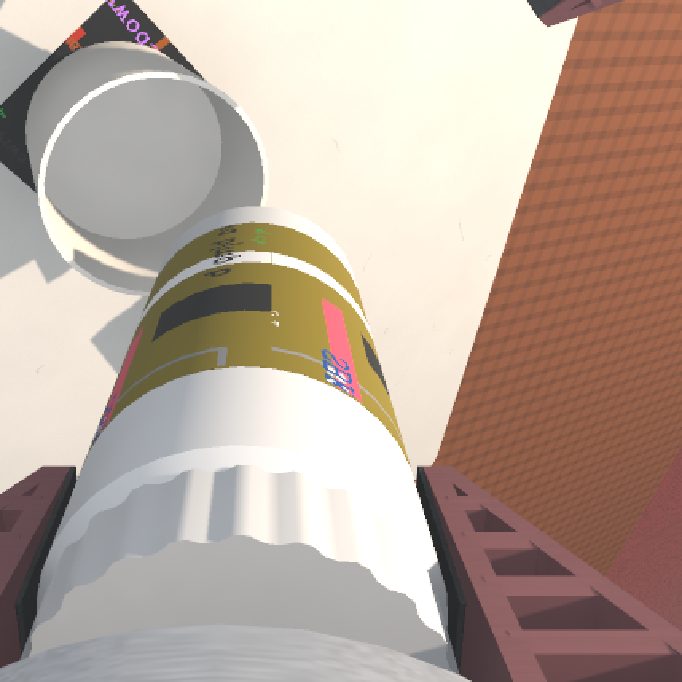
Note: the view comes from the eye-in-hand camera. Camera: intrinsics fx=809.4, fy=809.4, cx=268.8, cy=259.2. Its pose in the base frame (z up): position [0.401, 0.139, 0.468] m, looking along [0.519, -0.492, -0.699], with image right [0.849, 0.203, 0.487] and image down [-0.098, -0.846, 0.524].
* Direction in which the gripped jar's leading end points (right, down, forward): [0.00, -0.32, 0.95]
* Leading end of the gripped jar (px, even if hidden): (256, 301)
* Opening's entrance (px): (158, 189)

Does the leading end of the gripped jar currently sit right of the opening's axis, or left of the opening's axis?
Right

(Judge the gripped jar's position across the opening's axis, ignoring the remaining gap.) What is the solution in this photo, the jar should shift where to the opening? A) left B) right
A
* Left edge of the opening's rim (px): (44, 199)

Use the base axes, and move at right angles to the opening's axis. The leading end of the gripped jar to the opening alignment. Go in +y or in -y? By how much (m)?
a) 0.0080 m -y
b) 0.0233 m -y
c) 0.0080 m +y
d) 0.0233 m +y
d

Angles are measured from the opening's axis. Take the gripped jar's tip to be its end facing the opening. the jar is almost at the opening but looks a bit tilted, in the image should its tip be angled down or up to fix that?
its tip should be angled up.

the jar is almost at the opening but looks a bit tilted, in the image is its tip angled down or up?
its tip is angled down.
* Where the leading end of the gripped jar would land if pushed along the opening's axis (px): (242, 284)

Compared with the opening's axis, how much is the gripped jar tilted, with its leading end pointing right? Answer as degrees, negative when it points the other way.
18

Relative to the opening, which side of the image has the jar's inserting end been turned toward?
Right
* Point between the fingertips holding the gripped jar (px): (247, 503)

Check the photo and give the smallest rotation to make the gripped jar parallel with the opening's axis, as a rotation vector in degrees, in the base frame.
[1, 18, -4]
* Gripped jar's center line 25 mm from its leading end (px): (254, 344)

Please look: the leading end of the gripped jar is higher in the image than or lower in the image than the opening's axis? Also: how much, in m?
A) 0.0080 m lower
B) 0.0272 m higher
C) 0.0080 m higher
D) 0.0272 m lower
D

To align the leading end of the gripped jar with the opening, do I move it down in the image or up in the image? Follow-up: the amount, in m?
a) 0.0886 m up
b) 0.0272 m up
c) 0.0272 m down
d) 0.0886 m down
b

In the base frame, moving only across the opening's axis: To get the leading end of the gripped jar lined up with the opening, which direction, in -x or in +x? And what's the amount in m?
-x, 0.0226 m

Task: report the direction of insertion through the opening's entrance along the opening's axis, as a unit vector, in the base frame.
[0.23, -0.20, -0.95]

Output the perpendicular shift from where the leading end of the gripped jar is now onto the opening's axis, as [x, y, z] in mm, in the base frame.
[-22.6, 23.3, -10.3]
